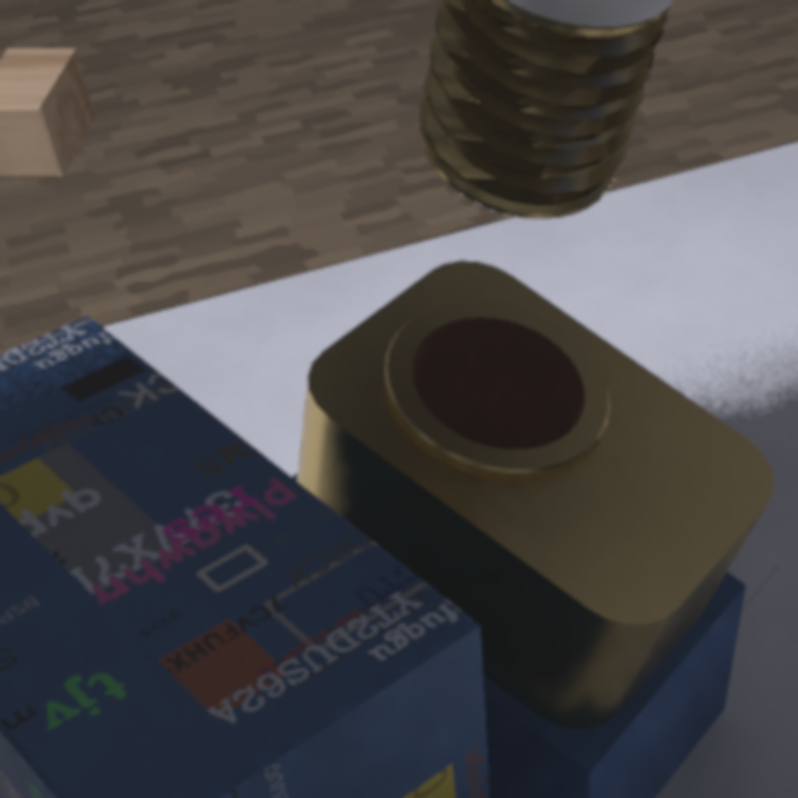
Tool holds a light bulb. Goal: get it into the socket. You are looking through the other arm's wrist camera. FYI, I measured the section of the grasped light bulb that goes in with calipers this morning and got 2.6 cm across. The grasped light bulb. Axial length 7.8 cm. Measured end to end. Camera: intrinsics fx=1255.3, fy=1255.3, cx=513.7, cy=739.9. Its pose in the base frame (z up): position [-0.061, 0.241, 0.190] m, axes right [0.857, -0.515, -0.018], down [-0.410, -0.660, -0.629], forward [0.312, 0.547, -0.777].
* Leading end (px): (518,150)
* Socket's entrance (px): (499,381)
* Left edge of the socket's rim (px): (414,356)
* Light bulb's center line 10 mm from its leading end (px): (535,79)
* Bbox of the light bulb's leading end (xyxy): [425, 86, 608, 219]
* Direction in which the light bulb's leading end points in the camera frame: [-0.20, 0.43, 0.88]
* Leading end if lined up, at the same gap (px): (559,171)
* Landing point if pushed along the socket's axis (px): (465,363)
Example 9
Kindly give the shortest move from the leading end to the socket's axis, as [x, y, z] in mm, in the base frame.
[3.2, -4.6, -1.6]
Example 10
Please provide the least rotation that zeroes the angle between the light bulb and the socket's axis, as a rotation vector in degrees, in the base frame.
[-2, 2, 1]
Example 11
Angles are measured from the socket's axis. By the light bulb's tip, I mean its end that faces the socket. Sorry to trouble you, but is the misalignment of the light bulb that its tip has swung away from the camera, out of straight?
Yes
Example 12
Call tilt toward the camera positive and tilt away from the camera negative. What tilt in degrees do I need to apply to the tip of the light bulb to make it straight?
+3°
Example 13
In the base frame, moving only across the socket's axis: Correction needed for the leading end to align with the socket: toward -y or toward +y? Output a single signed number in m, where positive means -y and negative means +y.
0.0046
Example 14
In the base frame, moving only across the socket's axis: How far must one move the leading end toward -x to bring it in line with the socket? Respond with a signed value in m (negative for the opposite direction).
-0.0032
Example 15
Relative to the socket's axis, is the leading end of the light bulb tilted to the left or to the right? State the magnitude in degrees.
0°
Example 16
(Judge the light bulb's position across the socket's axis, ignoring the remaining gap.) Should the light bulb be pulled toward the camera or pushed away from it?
pulled
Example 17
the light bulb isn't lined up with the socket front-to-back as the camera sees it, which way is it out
back, away from the camera
